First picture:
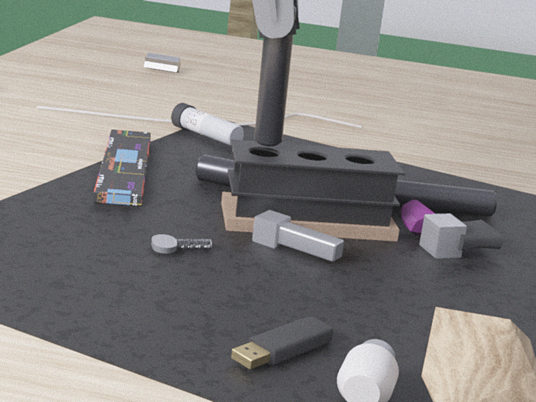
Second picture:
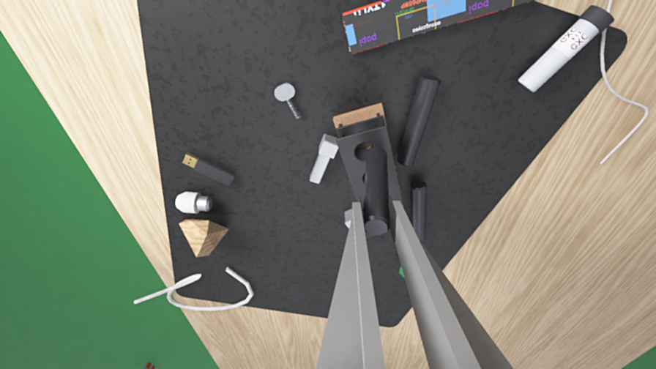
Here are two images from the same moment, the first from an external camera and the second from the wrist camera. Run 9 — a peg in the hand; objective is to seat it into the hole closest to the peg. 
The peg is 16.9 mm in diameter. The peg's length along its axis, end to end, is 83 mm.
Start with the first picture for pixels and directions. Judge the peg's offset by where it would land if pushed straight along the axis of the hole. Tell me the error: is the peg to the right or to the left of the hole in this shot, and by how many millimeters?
To the right, 1.5 millimeters
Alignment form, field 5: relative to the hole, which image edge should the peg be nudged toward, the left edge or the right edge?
Left edge
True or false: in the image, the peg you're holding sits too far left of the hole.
False
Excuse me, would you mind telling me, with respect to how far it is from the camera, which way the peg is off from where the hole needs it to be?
Too far from the camera
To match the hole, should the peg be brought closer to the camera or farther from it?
Closer
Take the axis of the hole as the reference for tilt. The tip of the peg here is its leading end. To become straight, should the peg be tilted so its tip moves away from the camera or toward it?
It should be tilted so its tip moves toward the camera.
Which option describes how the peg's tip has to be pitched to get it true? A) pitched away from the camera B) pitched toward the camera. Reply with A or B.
B
